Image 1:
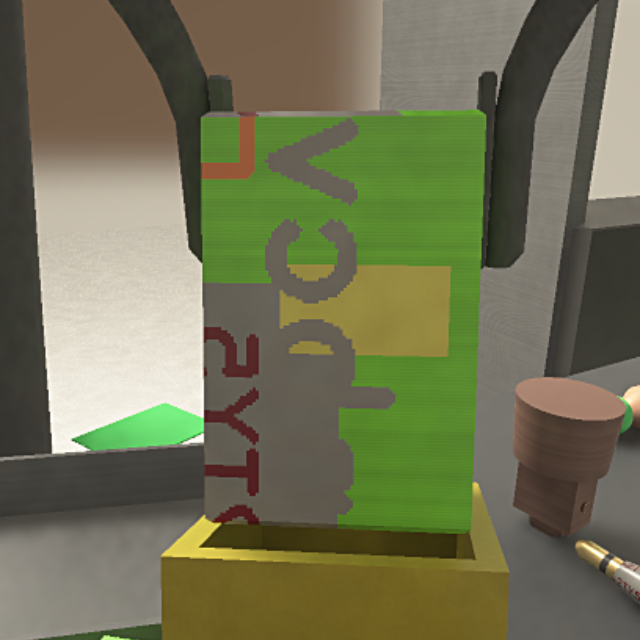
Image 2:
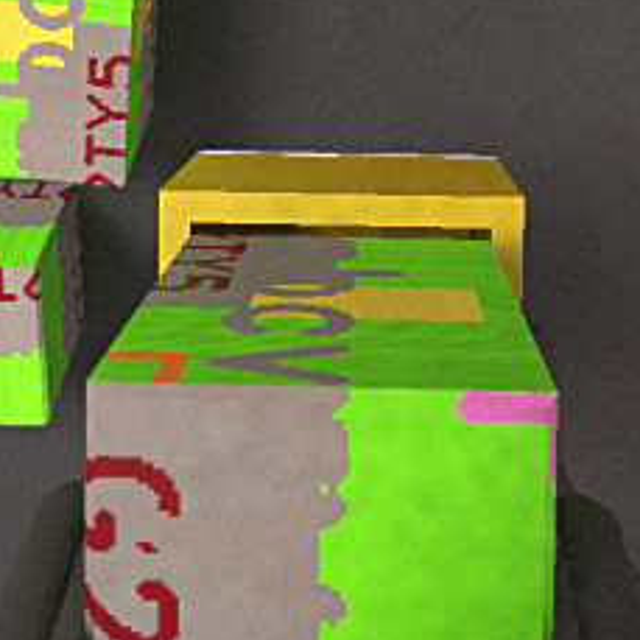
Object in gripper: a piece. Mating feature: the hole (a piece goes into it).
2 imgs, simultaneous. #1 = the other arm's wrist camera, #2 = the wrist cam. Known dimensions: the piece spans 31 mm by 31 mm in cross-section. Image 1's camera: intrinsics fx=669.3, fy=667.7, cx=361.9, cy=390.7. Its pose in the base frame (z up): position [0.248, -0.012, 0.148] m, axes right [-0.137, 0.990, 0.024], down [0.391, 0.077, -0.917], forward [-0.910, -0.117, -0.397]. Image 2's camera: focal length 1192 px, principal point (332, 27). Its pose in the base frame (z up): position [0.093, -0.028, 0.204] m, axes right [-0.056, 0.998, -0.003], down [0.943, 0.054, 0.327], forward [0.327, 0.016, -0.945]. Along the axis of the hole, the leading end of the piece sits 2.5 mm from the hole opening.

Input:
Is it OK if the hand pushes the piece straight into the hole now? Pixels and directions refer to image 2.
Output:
Yes. It's lined up and straight, so slide it straight in.
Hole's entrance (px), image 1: (349, 512)
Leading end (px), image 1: (349, 495)
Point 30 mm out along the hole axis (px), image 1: (352, 295)
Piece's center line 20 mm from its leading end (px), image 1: (351, 351)
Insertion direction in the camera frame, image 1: [-0.02, 0.99, 0.11]
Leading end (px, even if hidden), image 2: (337, 382)
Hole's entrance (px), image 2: (338, 374)
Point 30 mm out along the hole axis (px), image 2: (328, 495)
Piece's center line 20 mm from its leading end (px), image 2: (331, 458)
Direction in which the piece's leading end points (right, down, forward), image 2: [0.03, -0.04, 1.00]
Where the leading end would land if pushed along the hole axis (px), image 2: (338, 374)
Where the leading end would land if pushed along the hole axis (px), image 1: (349, 512)
